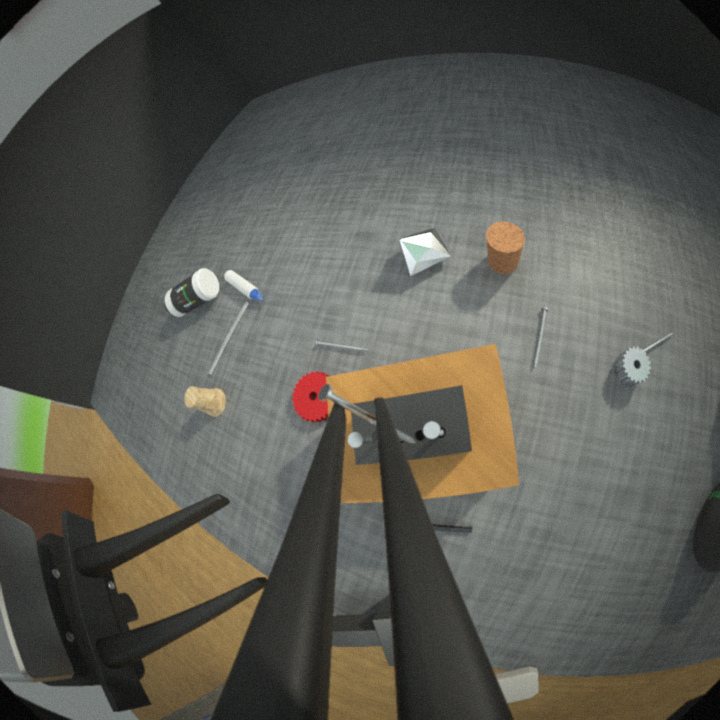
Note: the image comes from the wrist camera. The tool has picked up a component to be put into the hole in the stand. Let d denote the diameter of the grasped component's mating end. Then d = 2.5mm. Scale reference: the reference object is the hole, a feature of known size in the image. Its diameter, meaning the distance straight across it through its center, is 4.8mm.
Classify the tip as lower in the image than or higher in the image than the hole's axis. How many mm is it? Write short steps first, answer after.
Tip at (415, 442), hole at (419, 435)
Gap along the axis ≈ 11.1 mm
Pushed straight in, it lands at (420, 442)
Its miss has a component of 7.2 px down in the image
Scale that way ≈ 2.35 px/mm
Offset = 7.2 / 2.35 = 3.1 mm
So: Lower, 3.1 mm

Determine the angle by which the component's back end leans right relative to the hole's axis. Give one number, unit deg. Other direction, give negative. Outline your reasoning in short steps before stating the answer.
Tip at (415, 442)
30 mm back along its center line: (360, 412)
If it were straight, that would be at (397, 443)
The difference has a component of 41.9 px left
At about 3.12 px/mm, that's 41.9 / 3.12 = 13.4 mm
Its back end leans asin(13.4 / 30) = 27° that way, so its tip points right
So: -27

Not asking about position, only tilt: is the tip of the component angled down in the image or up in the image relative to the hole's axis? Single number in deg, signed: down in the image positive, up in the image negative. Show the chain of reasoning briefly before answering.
Tip at (415, 442)
30 mm back along its center line: (360, 412)
If it were straight, that would be at (397, 443)
The difference has a component of 32.7 px up in the image
At about 3.23 px/mm, that's 32.7 / 3.23 = 10.1 mm
Its back end leans asin(10.1 / 30) = 20° that way, so its tip points down in the image
So: 20

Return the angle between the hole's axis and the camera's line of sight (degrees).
9 deg

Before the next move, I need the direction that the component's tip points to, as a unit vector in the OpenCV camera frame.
[0.71, 0.49, 0.50]

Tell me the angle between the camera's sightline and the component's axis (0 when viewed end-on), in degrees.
43 deg

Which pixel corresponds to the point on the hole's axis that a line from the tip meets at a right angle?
(415, 435)
